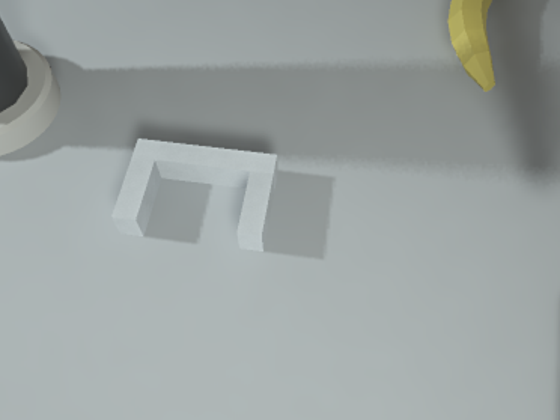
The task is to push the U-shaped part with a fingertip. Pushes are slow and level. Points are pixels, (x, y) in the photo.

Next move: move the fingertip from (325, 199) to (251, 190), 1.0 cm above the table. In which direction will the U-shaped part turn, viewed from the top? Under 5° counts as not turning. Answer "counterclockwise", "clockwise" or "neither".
neither
